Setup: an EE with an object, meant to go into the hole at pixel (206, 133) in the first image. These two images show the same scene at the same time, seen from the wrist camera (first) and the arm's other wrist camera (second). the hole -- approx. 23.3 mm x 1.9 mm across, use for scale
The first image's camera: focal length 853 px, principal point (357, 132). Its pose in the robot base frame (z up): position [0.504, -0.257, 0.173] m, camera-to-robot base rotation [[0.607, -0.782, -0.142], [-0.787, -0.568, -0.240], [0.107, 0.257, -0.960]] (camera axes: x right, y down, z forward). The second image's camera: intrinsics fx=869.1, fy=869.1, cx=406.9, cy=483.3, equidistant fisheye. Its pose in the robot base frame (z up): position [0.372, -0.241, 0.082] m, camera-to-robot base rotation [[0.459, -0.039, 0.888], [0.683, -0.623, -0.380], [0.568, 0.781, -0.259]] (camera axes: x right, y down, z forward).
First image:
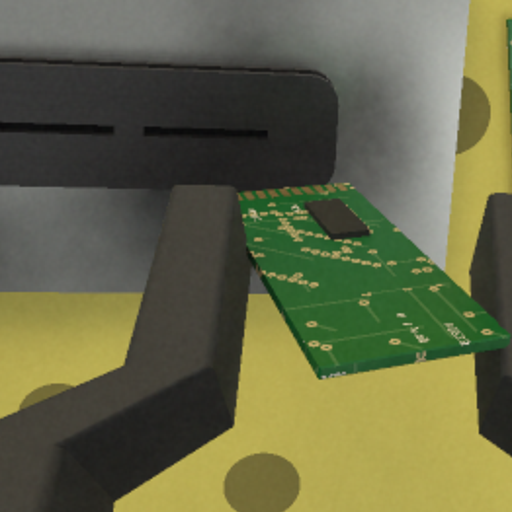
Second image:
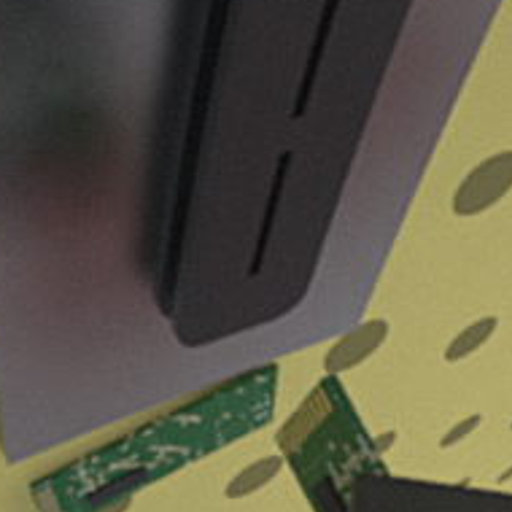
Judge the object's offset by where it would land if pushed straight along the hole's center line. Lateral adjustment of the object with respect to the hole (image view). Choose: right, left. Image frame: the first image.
Left

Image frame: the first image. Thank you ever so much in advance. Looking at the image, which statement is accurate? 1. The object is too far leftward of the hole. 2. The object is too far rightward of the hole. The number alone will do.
2

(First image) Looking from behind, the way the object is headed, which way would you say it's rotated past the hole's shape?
Counterclockwise.

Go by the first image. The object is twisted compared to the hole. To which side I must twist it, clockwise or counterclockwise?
Clockwise

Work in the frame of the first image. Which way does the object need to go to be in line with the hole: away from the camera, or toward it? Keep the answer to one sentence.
It needs to go toward the camera.

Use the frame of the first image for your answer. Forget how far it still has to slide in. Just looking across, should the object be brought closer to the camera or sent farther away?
closer

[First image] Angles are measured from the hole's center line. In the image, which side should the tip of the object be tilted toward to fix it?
Right
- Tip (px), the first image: (284, 192)
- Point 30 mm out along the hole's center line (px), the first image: (194, 182)
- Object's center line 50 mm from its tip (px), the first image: (397, 330)
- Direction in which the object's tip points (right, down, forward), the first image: [-0.34, -0.26, 0.90]
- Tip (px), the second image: (301, 405)
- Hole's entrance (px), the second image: (268, 217)
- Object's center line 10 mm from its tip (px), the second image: (335, 470)
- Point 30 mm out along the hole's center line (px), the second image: (394, 381)
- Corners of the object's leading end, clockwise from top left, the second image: (323, 374), (334, 370), (282, 431), (273, 435)
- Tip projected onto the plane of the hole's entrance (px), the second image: (224, 296)
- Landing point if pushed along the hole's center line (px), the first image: (281, 156)

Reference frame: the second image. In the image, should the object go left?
No

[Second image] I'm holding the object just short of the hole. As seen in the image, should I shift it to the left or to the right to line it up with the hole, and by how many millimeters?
To the right, 11.4 mm

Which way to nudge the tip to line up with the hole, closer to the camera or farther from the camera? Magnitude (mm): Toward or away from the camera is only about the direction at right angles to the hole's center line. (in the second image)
Closer, 9.7 mm

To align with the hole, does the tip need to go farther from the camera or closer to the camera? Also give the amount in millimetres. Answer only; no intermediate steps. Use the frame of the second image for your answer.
Closer, 9.7 mm
